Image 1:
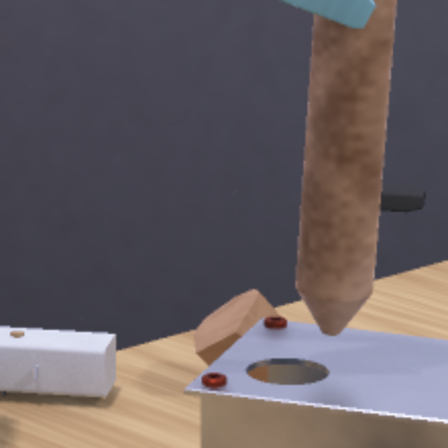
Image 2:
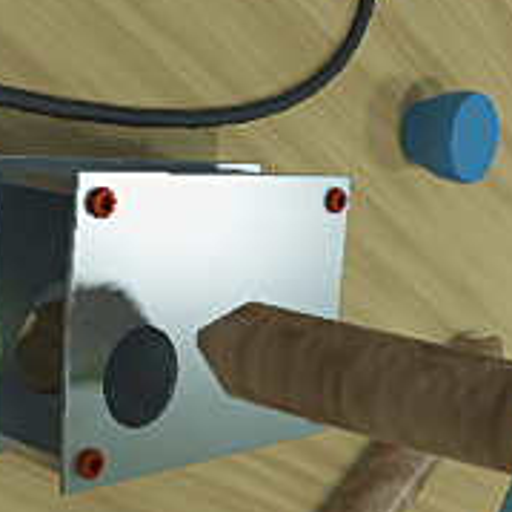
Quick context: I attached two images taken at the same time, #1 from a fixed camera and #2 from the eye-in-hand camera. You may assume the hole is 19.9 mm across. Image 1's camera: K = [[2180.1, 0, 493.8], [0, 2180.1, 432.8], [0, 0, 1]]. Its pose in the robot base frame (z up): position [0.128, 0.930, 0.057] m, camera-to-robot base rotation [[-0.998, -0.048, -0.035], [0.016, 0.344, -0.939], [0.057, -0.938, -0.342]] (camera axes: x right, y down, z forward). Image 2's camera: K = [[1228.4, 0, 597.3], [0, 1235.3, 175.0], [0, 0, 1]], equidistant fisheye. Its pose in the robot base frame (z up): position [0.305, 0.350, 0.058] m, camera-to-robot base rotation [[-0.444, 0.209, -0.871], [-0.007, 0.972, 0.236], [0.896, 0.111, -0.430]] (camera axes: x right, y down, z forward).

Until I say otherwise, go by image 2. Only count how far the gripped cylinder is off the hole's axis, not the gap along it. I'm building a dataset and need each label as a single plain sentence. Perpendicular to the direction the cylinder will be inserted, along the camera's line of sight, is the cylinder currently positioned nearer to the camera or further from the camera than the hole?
It is positioned further from the camera.

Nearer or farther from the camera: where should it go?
nearer

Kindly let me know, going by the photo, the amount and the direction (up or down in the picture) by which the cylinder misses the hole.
Up, 10.4 mm

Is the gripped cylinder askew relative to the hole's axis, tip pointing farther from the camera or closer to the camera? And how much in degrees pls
closer, 2.8 degrees

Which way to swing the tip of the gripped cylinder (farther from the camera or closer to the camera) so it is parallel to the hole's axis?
farther
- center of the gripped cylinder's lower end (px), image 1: (330, 332)
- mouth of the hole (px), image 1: (287, 371)
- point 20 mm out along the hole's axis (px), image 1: (289, 290)
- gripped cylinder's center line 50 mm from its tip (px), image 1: (346, 127)
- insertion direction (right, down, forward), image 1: [-0.06, 0.94, 0.34]
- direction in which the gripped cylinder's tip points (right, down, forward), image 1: [-0.10, 0.93, 0.37]
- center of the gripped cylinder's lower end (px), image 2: (203, 338)
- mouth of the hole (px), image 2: (141, 377)
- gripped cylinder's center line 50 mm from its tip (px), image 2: (426, 396)
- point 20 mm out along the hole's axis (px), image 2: (217, 400)
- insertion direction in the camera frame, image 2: [-0.90, -0.11, 0.43]
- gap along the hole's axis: 8.1 mm
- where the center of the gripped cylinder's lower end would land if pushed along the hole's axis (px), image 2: (173, 330)
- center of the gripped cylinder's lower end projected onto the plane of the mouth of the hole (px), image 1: (329, 364)
